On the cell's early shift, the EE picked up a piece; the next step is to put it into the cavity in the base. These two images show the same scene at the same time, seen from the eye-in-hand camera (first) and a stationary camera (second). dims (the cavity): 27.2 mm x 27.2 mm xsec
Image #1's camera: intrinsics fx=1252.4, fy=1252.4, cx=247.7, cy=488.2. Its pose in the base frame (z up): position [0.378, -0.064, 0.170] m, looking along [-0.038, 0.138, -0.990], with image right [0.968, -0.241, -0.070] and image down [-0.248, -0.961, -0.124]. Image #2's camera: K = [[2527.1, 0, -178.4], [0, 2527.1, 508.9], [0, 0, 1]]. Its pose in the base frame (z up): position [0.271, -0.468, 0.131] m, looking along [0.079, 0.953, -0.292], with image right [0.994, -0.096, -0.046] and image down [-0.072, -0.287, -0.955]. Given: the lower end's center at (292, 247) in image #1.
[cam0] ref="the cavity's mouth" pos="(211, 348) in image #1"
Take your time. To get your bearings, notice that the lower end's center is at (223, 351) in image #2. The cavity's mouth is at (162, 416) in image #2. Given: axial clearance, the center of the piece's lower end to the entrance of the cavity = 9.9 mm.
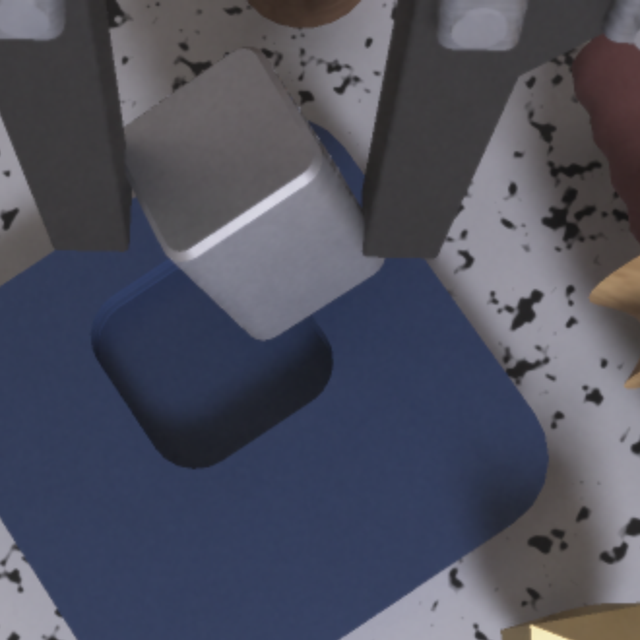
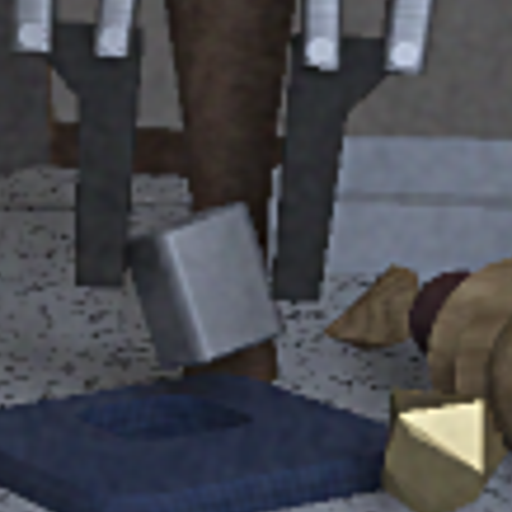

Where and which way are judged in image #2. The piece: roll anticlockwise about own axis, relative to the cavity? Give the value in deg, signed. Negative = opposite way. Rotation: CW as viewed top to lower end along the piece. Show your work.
Across its lower end, its midline runs from (181, 367) to (265, 335)
Matched to the cavity, that would run from (183, 366) to (263, 335)
So it's rolled about 6° clockwise
Final answer: -6
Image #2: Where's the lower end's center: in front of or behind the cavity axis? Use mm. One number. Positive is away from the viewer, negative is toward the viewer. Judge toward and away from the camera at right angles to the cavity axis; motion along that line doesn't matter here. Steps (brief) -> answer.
Image #2: lower end at (223, 351), cavity at (162, 416)
Image #1: lower end at (292, 247), cavity at (211, 348)
Let g be the gap along the axis, d the offset away from image #2's camera, and s the offset to the right in image #2
s ≈ 11.4 mm
In image #2 it looks 12.2 mm out along the axis: 0.97 g + 0.26 d = 12.2
In image #1 it looks 7.6 mm out along the axis: 0.25 g + 0.9 d - 0.36 s = 7.6
Solving: g = 9.8 mm, d = 10.3 mm
Final answer: +10.3
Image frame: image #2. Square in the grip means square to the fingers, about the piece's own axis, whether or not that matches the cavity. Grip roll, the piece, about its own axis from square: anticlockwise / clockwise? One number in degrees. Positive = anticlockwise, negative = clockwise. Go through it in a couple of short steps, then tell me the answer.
Across its lower end, its midline runs from (181, 367) to (265, 335)
Square in the fingers, that would run from (177, 366) to (271, 335)
So it's rolled about 27° anticlockwise
Final answer: +27
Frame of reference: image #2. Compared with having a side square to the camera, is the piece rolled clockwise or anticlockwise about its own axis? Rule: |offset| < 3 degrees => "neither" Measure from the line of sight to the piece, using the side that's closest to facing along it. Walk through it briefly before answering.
Across its lower end, its midline runs from (181, 367) to (265, 335)
Square to the camera, that would run from (177, 366) to (270, 335)
So it's rolled about 25° anticlockwise
Final answer: Anticlockwise
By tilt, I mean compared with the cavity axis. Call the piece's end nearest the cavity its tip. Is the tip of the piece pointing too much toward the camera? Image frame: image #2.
Yes
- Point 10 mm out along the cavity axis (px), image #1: (203, 329)
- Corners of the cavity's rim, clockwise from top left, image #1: (72, 322), (239, 211), (352, 374), (181, 488)
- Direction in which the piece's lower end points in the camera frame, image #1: [0.37, 0.24, 0.90]
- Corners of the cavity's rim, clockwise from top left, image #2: (62, 412), (184, 391), (266, 421), (138, 444)
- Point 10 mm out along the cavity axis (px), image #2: (162, 364)
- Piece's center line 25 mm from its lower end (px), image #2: (182, 224)
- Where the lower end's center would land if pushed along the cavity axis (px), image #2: (223, 402)
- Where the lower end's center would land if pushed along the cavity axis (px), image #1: (294, 270)
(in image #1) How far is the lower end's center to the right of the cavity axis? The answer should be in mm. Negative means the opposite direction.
+13.4
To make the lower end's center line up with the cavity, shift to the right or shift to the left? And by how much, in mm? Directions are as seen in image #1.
Left, 13.4 mm
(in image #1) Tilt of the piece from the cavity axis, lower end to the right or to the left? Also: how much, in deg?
Right, 15 degrees
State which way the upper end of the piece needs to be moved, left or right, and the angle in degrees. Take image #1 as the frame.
Right, 15 degrees
